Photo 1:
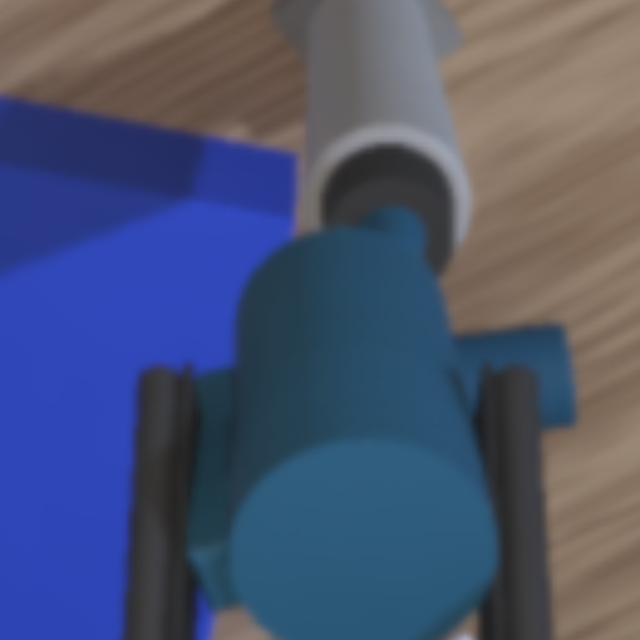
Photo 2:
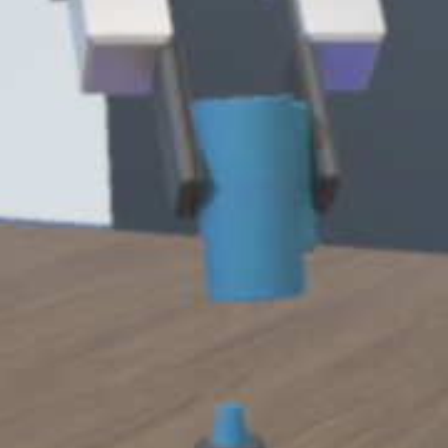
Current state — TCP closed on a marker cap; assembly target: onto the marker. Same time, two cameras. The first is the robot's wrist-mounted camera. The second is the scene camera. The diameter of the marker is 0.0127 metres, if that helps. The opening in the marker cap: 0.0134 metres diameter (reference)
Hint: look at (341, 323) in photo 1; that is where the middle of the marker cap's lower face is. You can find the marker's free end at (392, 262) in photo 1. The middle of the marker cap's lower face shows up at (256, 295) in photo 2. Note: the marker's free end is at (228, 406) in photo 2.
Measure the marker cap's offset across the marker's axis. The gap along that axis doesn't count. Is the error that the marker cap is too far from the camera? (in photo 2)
No
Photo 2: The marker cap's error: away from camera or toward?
Toward the camera.
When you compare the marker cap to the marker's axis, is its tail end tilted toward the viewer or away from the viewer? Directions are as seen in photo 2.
away
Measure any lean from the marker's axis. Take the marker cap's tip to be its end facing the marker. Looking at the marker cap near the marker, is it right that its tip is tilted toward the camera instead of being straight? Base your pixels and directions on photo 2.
Yes
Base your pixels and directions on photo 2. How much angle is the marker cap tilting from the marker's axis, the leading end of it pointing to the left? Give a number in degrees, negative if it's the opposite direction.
-3
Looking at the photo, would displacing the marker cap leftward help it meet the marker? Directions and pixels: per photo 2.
Yes
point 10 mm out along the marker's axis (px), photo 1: (397, 305)
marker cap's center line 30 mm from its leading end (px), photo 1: (362, 550)
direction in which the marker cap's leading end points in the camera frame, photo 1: [-0.04, -0.45, 0.89]
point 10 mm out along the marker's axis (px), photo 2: (227, 346)
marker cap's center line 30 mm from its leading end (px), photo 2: (241, 102)
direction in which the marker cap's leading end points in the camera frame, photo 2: [0.05, 0.97, 0.24]
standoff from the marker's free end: 0.0183 m
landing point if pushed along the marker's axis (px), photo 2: (258, 407)
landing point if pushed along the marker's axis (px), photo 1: (339, 243)
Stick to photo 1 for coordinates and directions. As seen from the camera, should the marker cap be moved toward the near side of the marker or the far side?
far
